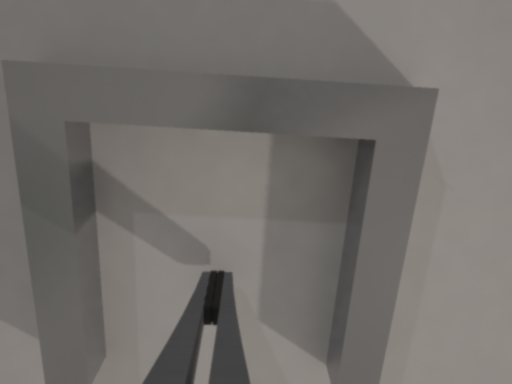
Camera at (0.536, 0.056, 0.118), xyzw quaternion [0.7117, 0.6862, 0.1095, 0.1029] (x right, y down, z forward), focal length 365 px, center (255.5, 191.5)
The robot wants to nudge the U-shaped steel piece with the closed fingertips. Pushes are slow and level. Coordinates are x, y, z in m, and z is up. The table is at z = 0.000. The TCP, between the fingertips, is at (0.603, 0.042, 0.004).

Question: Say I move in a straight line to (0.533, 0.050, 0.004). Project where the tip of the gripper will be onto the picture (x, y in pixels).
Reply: (229, 66)

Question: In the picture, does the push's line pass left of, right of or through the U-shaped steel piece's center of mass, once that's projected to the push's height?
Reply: Through it

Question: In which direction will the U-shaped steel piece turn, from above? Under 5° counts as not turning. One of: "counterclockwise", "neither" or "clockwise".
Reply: neither
